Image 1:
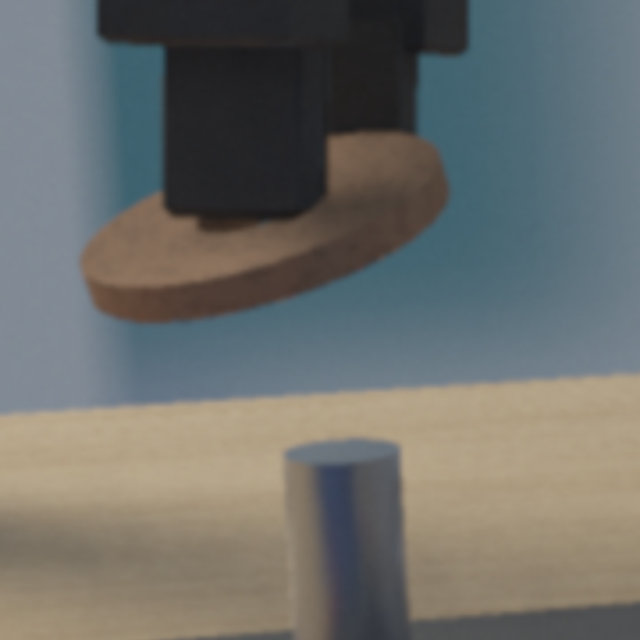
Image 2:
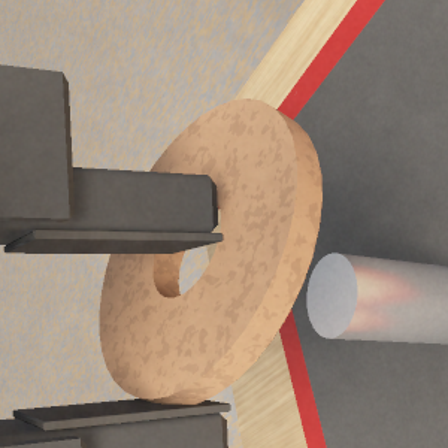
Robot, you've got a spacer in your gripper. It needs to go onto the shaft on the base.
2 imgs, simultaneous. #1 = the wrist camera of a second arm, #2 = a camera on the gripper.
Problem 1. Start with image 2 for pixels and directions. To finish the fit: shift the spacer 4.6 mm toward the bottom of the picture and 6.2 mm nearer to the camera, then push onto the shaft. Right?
No. That move goes the wrong way. Swing the spacer's tail end 16° toward the bottom of the picture and 6° further from the camera, pivoting on its leading end. Move the spacer 4.6 mm toward the bottom of the picture and 6.2 mm further from the camera. Then push it straight on.
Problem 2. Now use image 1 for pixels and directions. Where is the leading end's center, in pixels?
(270, 241)
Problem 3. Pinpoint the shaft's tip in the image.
(341, 450)
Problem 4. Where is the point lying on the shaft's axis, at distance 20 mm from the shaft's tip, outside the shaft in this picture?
(332, 302)
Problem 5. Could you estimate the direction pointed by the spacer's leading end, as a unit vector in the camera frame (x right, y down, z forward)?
[0.28, 0.92, 0.27]
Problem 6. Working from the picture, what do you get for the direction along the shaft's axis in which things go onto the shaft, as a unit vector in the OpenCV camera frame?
[0.06, 1.00, 0.08]
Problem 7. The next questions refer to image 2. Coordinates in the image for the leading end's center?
(211, 257)
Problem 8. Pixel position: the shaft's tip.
(331, 295)
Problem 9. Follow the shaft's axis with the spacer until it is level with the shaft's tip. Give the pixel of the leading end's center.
(353, 272)
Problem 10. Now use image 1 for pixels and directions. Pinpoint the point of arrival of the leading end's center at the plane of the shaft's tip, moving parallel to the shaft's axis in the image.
(283, 455)
